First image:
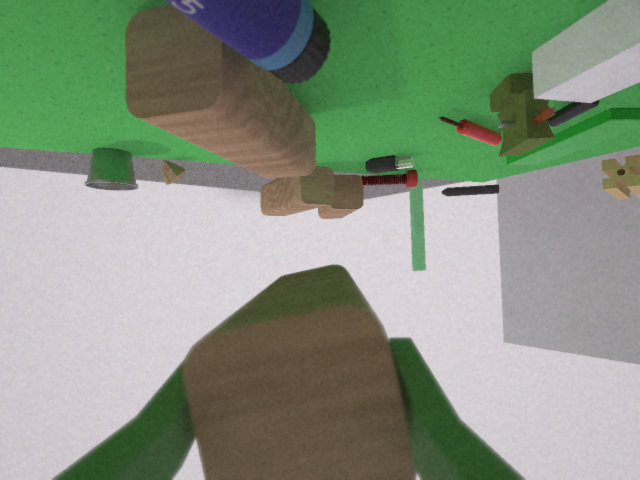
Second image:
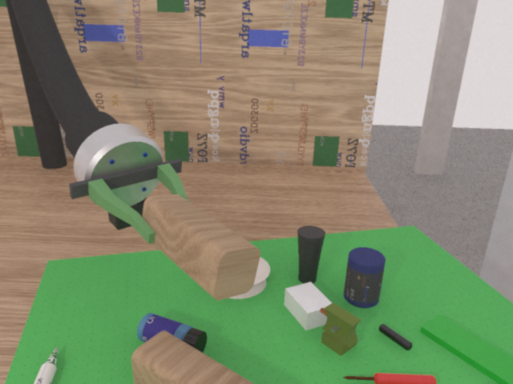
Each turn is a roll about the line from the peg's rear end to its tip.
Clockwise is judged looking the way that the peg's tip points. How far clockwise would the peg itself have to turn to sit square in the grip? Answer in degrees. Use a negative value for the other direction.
+12.2

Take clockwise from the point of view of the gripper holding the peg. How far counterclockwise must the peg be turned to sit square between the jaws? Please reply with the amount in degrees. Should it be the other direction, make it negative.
-12.2
